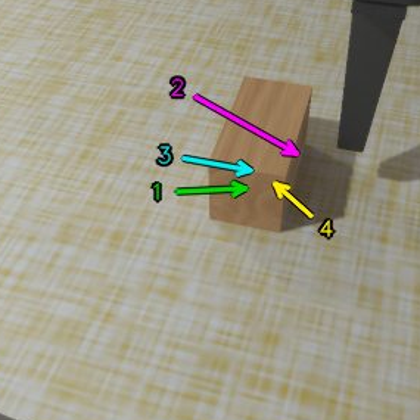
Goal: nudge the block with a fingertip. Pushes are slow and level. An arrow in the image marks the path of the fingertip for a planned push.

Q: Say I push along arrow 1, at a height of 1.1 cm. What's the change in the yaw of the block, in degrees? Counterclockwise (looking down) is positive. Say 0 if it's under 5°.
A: 18
